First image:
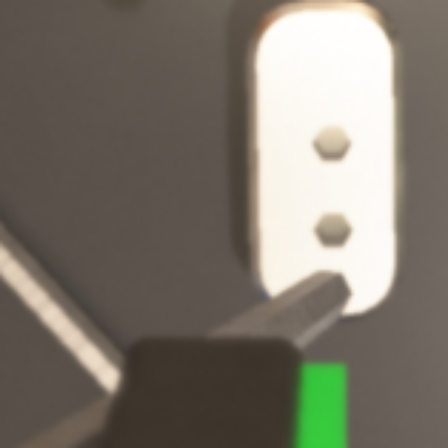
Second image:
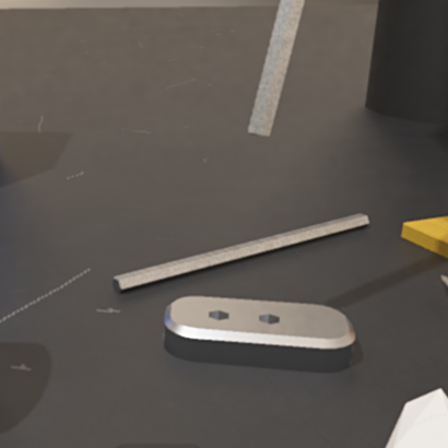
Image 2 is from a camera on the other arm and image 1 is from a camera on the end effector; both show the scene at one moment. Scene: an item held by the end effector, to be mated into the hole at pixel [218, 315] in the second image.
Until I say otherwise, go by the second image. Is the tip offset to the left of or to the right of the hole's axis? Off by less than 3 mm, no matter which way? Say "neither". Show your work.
Tip at (258, 135), hole at (218, 315)
Gap along the axis ≈ 37.0 mm
Pushed straight in, it lands at (242, 317)
Its miss has a component of 23.6 px to the right
Scale that way ≈ 5.16 px/mm
Offset = 23.6 / 5.16 = 4.6 mm
So: Right

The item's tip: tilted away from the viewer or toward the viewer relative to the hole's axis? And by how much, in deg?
11° toward

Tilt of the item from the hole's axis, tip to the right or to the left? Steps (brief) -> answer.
Tip at (258, 135)
20 mm back along its center line: (286, 21)
If it were straight, that would be at (267, 20)
The difference has a component of 19.7 px to the right
At about 6.06 px/mm, that's 19.7 / 6.06 = 3.3 mm
Its tail end leans asin(3.3 / 20) = 9° that way, so its tip points to the left
So: Left
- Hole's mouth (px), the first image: (333, 230)
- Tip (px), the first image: (329, 292)
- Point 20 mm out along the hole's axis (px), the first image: (330, 284)
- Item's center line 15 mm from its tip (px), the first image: (292, 318)
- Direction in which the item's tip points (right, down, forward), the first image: [0.18, 0.09, 0.98]
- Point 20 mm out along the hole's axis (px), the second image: (225, 221)
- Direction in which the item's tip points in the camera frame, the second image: [-0.18, 0.95, 0.24]
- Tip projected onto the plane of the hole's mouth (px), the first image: (334, 190)
